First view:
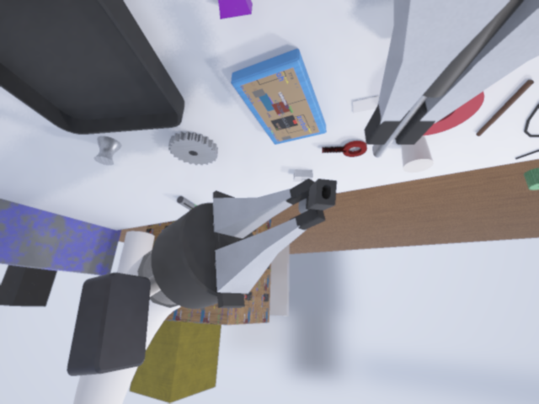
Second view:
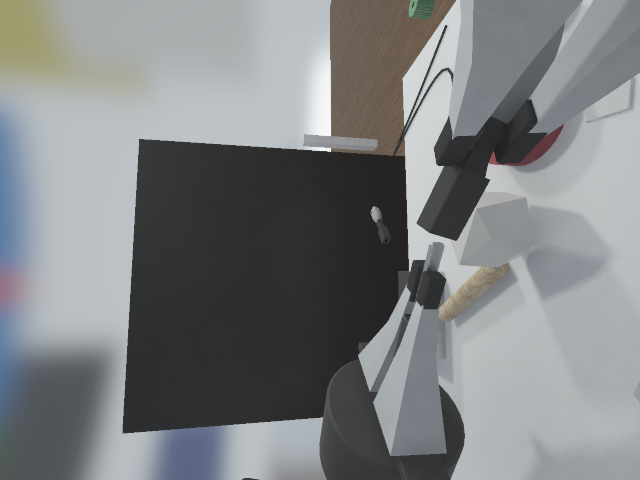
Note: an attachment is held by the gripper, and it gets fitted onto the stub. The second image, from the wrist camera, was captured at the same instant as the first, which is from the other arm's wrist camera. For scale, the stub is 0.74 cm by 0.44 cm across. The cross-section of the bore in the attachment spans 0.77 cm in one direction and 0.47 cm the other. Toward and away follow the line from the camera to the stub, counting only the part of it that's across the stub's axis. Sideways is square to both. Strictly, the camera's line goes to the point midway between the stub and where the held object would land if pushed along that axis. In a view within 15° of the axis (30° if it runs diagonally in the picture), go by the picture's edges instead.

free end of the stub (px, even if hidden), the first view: (376, 152)
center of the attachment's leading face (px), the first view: (326, 191)
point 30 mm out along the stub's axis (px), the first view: (356, 179)
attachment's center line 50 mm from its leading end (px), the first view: (310, 203)
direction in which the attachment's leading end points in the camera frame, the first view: [0.00, -0.10, -0.99]
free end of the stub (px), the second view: (437, 242)
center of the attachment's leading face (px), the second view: (436, 232)
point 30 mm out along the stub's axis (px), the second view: (454, 180)
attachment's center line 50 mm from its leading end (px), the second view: (504, 99)
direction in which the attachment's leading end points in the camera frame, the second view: [-0.33, 0.88, 0.34]
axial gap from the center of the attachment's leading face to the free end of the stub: 13.1 mm
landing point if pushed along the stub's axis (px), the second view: (428, 262)
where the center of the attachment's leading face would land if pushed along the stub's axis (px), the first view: (332, 180)
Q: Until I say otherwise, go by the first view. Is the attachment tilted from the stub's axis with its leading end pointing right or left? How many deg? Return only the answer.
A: right, 7.9°
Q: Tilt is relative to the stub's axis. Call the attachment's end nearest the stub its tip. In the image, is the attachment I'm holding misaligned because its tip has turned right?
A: Yes
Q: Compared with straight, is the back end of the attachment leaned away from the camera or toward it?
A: Away from the camera
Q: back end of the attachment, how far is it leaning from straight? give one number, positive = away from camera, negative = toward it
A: +11.6°
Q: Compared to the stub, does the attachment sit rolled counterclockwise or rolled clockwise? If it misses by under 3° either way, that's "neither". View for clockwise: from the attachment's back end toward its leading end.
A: counterclockwise
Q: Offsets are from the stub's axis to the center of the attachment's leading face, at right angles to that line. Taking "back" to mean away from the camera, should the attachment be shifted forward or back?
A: back
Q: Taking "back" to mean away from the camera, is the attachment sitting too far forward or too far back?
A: too far forward
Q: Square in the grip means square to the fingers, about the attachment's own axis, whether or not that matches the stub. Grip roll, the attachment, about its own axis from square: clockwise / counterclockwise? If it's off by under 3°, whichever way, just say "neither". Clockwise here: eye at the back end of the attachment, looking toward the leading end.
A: counterclockwise
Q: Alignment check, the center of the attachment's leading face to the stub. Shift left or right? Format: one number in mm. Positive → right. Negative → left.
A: +10.2
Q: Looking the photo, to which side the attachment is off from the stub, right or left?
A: Left
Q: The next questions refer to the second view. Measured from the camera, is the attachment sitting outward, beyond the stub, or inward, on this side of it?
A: Inward
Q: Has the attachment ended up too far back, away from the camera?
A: No
